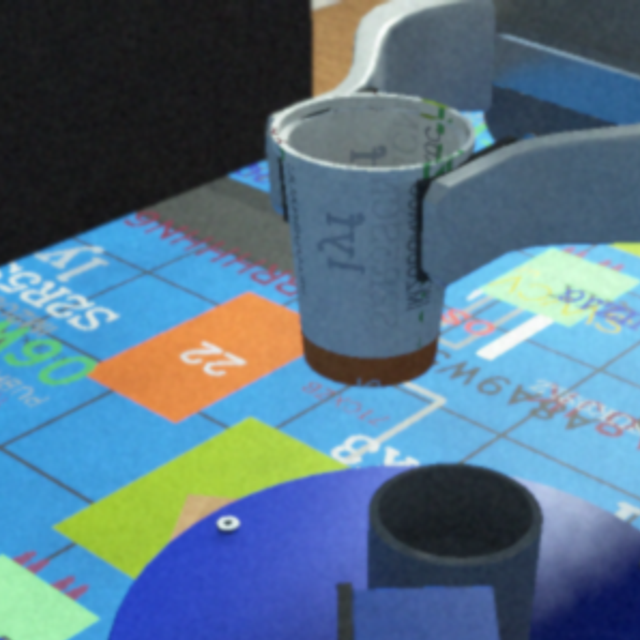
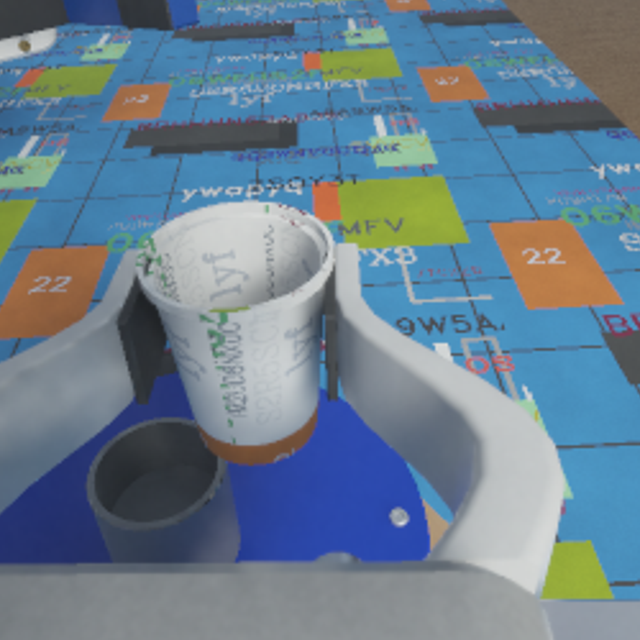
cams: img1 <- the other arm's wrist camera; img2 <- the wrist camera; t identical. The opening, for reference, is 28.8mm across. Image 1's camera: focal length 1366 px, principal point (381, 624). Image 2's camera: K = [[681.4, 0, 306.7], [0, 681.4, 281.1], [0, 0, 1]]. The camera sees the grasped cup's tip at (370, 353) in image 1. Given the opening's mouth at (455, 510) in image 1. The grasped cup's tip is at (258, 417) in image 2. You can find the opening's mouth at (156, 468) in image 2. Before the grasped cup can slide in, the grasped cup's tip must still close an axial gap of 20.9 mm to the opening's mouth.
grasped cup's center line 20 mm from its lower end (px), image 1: (371, 253)
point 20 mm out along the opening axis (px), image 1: (462, 418)
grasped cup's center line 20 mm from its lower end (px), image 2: (248, 345)
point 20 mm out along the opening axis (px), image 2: (140, 409)
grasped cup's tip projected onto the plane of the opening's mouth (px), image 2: (266, 480)
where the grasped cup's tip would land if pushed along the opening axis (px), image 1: (368, 447)

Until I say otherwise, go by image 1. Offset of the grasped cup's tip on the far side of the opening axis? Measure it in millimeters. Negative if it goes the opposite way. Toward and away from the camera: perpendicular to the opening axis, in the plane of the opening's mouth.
20.1

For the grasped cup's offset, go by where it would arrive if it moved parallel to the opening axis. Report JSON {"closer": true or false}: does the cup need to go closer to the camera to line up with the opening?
{"closer": true}

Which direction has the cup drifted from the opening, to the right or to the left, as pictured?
It has drifted to the left.

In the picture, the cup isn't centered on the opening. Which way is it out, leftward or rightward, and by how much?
Leftward, 17.2 mm
